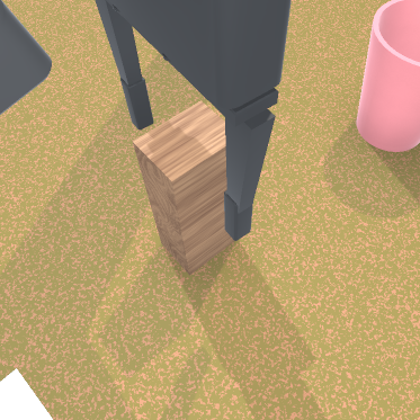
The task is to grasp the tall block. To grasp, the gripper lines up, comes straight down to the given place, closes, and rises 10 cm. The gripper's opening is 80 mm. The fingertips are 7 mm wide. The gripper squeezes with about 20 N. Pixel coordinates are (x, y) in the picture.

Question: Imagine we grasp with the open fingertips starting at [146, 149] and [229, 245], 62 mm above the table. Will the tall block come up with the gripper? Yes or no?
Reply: Yes
